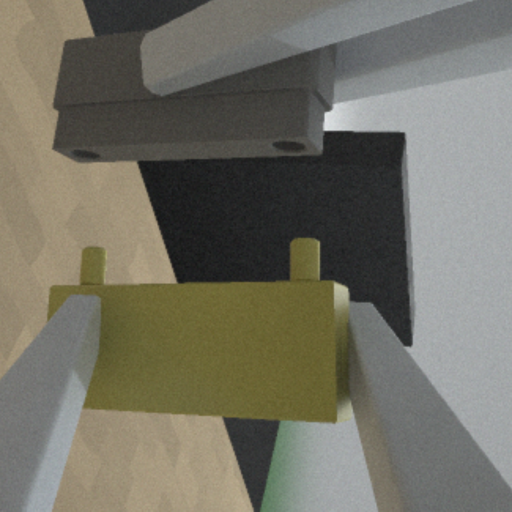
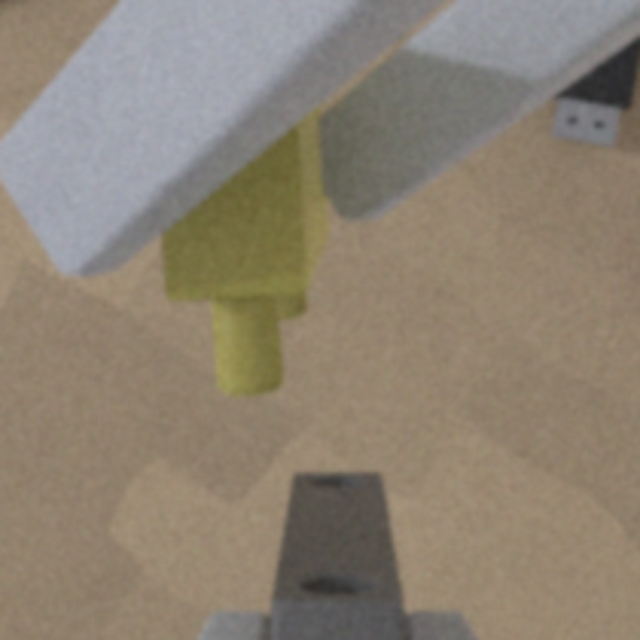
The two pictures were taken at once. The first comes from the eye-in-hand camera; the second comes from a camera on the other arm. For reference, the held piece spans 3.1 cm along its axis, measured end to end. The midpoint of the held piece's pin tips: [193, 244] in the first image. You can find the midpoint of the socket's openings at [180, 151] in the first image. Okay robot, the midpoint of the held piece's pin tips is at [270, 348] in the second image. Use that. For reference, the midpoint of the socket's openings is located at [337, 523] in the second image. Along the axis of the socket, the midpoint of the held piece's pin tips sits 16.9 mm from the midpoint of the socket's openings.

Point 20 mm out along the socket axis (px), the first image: [167, 253]
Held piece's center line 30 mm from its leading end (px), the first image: [188, 409]
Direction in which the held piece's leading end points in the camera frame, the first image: [0.03, -0.95, 0.30]
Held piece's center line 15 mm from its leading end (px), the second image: [260, 186]
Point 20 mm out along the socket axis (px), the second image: [337, 313]
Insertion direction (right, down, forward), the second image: [0.00, 1.00, 0.05]
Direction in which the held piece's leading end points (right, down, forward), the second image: [0.06, 0.99, 0.11]
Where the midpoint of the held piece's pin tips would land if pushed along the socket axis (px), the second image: [271, 528]
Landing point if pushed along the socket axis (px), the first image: [202, 160]
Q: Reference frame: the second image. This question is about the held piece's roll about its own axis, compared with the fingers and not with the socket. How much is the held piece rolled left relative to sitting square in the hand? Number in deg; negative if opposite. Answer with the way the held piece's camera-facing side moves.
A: -23
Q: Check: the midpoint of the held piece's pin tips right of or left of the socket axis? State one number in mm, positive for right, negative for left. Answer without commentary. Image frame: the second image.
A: -6.2
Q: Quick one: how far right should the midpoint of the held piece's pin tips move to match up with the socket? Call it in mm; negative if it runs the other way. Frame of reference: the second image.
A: +6.2
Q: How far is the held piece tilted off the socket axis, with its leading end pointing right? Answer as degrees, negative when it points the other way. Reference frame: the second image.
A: +3
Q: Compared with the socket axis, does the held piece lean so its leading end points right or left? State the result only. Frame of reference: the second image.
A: Right
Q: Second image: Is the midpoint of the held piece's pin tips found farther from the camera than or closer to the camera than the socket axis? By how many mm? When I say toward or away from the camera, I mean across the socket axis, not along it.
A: Closer, 1.9 mm
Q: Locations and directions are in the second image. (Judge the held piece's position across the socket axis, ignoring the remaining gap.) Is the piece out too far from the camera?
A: No
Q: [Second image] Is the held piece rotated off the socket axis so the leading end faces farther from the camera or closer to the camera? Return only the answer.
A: Farther
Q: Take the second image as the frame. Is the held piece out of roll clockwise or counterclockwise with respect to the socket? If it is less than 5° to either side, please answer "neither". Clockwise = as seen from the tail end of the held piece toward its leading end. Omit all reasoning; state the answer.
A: neither
